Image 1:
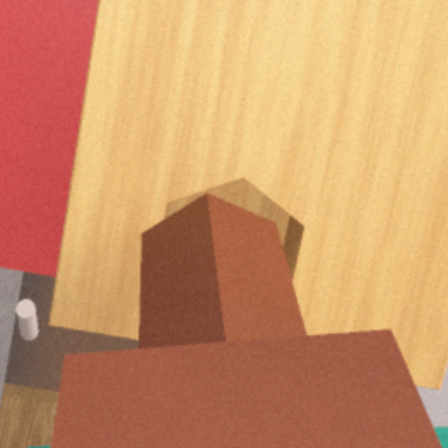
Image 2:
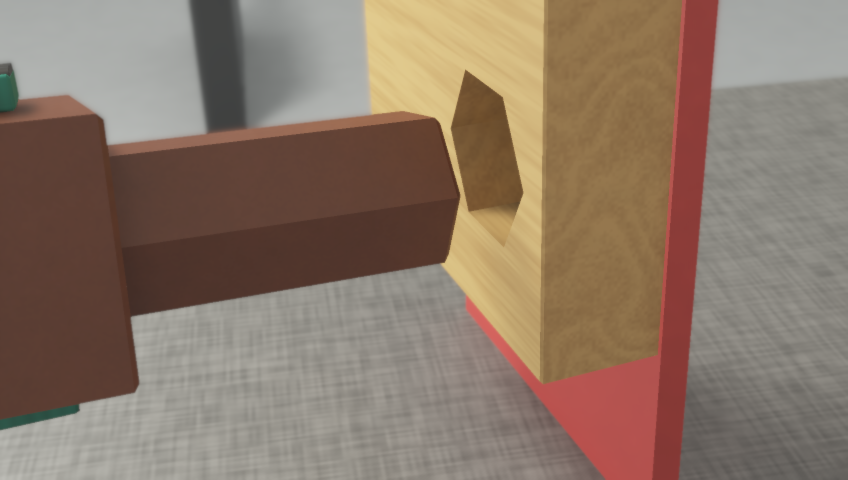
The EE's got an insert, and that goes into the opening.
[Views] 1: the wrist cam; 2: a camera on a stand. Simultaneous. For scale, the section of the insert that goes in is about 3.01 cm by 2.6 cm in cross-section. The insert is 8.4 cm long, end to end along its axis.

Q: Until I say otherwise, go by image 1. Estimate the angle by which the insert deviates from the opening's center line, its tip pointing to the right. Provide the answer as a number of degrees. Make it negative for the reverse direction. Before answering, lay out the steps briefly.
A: Tip at [210, 259]
50 mm back along its center line: [231, 431]
If it were straight, that would be at [210, 415]
The difference has a component of 19.9 px to the right
At about 6.95 px/mm, that's 19.9 / 6.95 = 2.9 mm
Its rear end leans asin(2.9 / 50) = 3° that way, so its tip points to the left
=> -3

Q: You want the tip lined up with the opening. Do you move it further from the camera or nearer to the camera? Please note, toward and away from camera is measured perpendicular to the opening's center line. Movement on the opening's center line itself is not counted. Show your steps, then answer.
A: Image 1: tip at [210, 259], opening at [228, 251]
Image 2: tip at [429, 184], opening at [484, 158]
Let g be the gap along the axis, d the offset away from image 1's camera, and s the offset to the right in image 1
s ≈ -3.6 mm
In image 1 it looks 1.5 mm out along the axis: 0.43 g + 0.9 d + 0.02 s = 1.5
In image 2 it looks 10.7 mm out along the axis: 0.93 g - 0.35 d - 0.08 s = 10.7
Solving: g = 10.0 mm, d = -3.1 mm
=> Further

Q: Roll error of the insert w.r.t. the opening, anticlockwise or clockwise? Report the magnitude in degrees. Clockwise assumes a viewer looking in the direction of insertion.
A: Anticlockwise, 14°

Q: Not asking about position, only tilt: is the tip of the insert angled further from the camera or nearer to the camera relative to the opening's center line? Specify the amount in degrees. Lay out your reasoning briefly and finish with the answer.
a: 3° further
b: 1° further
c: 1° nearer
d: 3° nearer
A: Tip at [210, 259]
50 mm back along its center line: [231, 431]
If it were straight, that would be at [210, 415]
The difference has a component of 17.3 px further from the camera
At about 6.08 px/mm, that's 17.3 / 6.08 = 2.8 mm
Its rear end leans asin(2.8 / 50) = 3° that way, so its tip points nearer to the camera
=> d
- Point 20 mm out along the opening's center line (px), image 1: [230, 298]
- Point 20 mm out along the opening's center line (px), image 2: [380, 177]
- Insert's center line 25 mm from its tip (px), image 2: [297, 203]
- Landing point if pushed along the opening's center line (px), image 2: [480, 174]
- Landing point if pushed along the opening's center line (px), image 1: [210, 238]

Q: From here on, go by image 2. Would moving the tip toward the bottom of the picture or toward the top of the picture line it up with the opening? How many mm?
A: Up, 2.8 mm

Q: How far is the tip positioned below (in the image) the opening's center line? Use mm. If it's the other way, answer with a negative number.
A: 2.8
